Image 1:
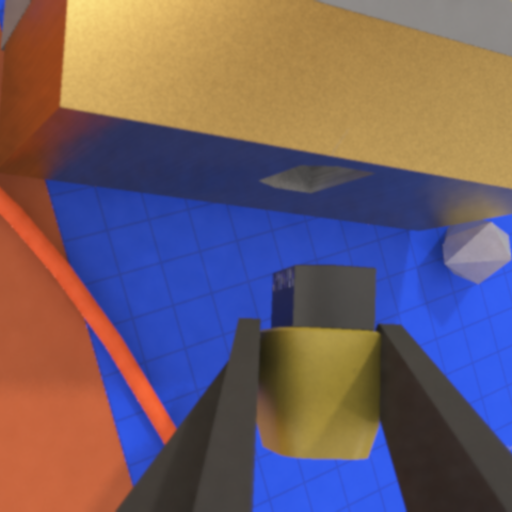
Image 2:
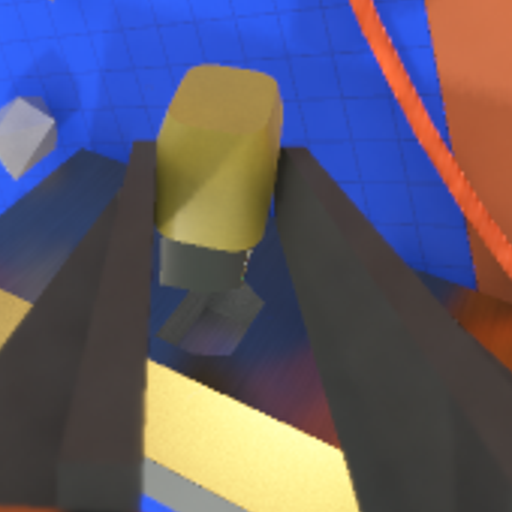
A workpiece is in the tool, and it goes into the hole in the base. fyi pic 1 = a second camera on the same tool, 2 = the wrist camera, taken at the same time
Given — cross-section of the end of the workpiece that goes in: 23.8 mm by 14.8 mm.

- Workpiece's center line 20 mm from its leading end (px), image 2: (218, 168)
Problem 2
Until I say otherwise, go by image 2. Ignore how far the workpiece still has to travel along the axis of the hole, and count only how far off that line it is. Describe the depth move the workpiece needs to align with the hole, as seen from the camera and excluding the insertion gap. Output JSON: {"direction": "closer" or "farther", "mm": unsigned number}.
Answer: {"direction": "farther", "mm": 4}
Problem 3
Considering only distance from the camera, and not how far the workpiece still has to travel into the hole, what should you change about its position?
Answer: Move it farther from the camera
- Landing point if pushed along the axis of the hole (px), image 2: (205, 325)
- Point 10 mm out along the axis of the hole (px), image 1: (309, 226)
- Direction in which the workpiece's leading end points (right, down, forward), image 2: [-0.03, 0.88, 0.48]
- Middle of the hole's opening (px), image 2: (214, 313)
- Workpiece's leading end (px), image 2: (211, 252)
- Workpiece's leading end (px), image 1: (319, 270)
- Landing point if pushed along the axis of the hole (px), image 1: (322, 175)
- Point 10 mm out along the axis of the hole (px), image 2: (218, 277)
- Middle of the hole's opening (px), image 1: (310, 178)
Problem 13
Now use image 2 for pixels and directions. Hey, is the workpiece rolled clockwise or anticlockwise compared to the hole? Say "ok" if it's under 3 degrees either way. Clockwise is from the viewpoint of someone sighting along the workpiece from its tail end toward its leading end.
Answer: Anticlockwise
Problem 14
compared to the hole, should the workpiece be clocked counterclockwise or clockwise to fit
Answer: clockwise
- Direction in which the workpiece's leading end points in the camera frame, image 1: [0.04, -0.99, 0.12]
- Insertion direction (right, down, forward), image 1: [0.04, -0.99, 0.12]
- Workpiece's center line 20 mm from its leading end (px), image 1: (315, 371)
